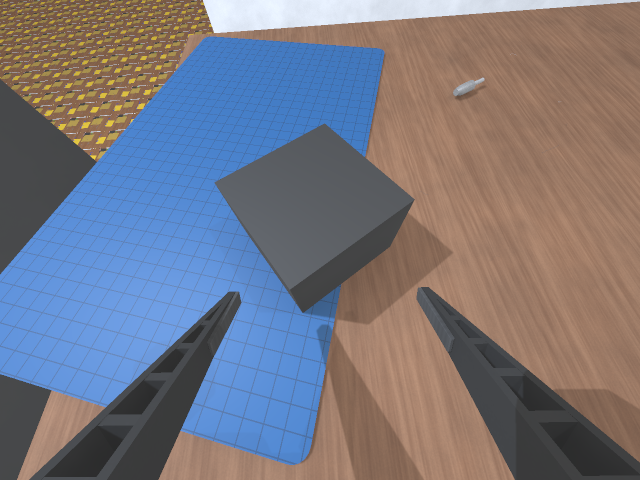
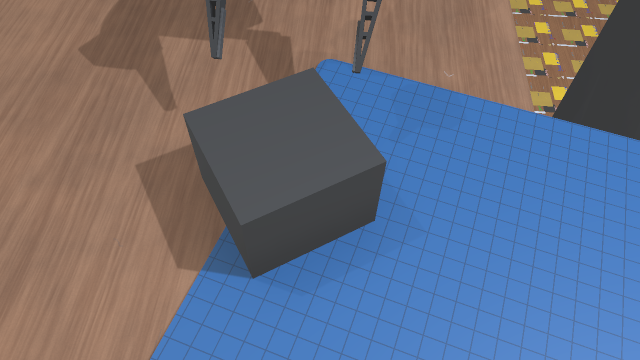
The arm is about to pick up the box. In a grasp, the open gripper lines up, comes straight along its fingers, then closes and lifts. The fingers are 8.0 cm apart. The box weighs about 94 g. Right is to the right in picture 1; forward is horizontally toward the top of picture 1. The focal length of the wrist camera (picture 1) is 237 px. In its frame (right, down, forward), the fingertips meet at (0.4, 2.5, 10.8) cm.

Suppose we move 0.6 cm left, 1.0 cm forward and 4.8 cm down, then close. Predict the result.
A finger catches its edge, and pushes it aside.

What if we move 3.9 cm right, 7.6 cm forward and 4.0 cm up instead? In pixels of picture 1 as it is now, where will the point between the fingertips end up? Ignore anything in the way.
(413, 102)

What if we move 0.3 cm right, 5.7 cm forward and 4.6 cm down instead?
(331, 233)

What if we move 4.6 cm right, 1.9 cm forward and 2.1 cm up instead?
(439, 235)

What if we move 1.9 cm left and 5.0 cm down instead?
(298, 314)
